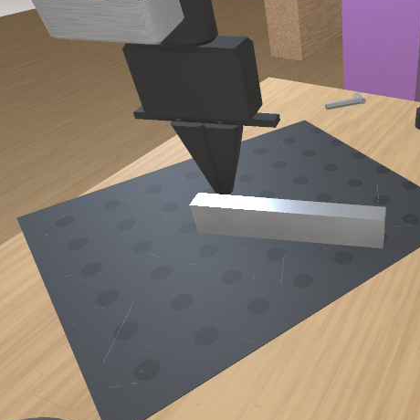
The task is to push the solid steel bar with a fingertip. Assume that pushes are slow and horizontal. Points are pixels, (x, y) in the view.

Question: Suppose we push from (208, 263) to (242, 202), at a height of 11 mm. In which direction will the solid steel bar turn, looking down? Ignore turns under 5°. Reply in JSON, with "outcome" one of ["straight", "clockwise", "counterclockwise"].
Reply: {"outcome": "clockwise"}
